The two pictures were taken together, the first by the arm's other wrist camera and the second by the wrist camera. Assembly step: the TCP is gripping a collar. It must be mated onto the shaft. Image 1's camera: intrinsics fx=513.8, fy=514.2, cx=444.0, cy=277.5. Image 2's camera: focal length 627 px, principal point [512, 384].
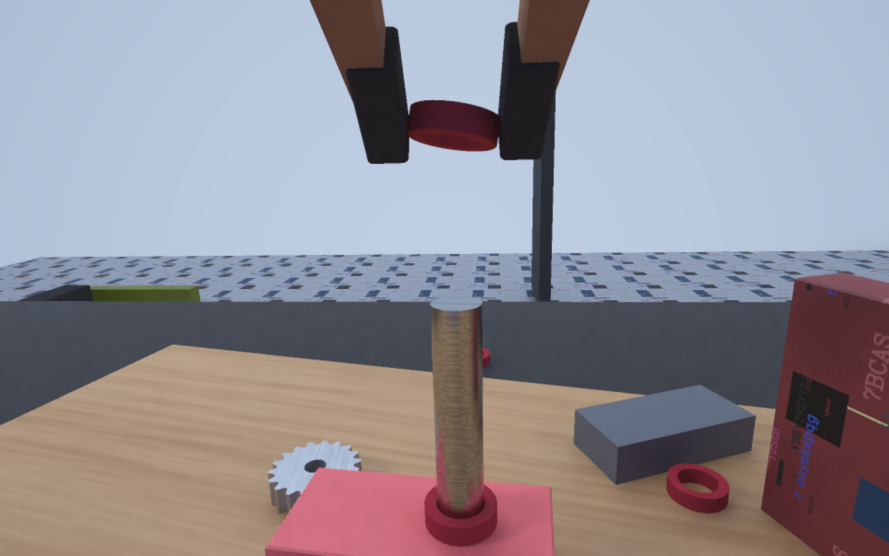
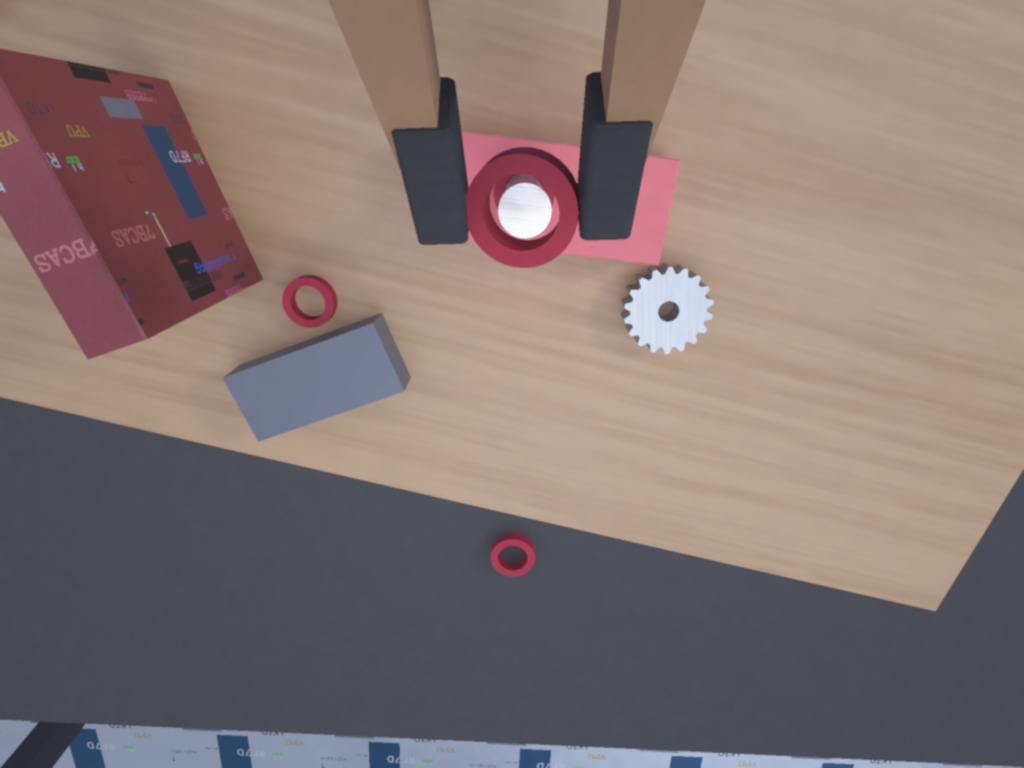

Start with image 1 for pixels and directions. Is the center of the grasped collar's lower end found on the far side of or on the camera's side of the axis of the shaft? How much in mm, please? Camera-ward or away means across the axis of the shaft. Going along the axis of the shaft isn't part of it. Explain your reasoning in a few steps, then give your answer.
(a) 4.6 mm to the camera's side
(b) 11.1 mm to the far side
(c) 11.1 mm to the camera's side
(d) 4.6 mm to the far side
Leading end at [451, 141], shaft at [456, 302]
Gap along the axis ≈ 36.8 mm
Pushed straight on, it lands at [455, 308]
Its miss has a component of 6.0 px towards the camera
Scale that way ≈ 1.31 px/mm
Offset = 6.0 / 1.31 = 4.6 mm
Final answer: a

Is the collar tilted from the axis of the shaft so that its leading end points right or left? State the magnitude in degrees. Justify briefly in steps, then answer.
Leading end at [451, 141]
10 mm back along its center line: [458, 93]
If it were straight, that would be at [450, 91]
The difference has a component of 7.8 px right
At about 4.84 px/mm, that's 7.8 / 4.84 = 1.6 mm
Its tail end leans asin(1.6 / 10) = 9° that way, so its leading end points left
Final answer: left, 9°

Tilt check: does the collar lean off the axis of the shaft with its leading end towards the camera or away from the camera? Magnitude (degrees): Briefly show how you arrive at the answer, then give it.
Leading end at [451, 141]
10 mm back along its center line: [458, 93]
If it were straight, that would be at [450, 91]
The difference has a component of 0.9 px away from the camera
At about 0.48 px/mm, that's 0.9 / 0.48 = 1.9 mm
Its tail end leans asin(1.9 / 10) = 11° that way, so its leading end points towards the camera
Final answer: towards, 11°

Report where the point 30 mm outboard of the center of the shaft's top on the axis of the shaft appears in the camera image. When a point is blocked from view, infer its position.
[453, 173]

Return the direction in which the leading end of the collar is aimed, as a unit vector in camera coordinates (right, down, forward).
[-0.14, 0.99, 0.06]

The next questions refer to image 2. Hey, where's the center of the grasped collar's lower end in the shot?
[525, 204]

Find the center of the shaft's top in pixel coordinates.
[524, 210]

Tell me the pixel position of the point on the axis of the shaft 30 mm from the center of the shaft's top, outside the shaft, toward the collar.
[525, 226]

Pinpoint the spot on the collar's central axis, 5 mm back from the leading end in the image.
[521, 212]

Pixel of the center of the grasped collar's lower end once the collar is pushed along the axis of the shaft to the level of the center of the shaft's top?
[524, 190]
